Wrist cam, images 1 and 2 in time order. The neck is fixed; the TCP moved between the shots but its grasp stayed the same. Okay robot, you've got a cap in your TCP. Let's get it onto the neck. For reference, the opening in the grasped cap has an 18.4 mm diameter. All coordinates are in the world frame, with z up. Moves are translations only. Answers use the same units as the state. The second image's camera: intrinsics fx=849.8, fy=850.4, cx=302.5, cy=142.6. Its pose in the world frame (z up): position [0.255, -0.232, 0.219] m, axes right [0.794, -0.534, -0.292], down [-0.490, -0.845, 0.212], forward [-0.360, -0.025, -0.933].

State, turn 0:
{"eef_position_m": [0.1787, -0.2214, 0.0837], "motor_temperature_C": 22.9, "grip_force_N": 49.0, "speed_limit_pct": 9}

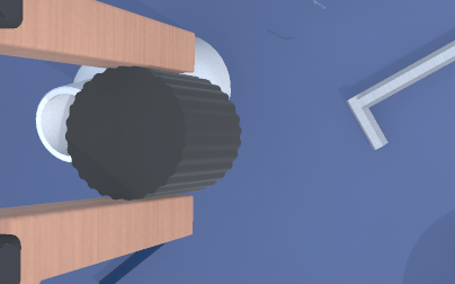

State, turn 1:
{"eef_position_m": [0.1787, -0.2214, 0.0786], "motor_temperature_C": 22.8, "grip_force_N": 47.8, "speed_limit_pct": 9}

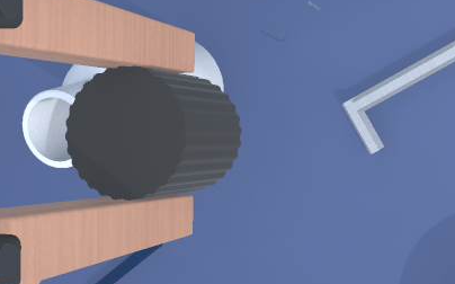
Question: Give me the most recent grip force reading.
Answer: 47.8 N
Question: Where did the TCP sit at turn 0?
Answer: [0.1787, -0.2214, 0.0837]
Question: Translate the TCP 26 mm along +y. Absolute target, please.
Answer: [0.1787, -0.1954, 0.0786]
